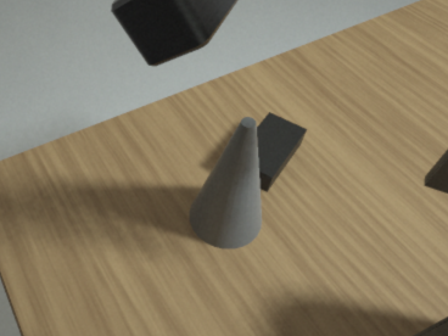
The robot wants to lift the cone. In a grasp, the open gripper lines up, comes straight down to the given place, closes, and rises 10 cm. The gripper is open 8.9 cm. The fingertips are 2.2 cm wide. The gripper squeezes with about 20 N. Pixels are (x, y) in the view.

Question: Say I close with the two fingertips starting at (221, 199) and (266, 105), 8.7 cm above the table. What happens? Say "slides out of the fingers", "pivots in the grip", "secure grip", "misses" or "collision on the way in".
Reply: secure grip
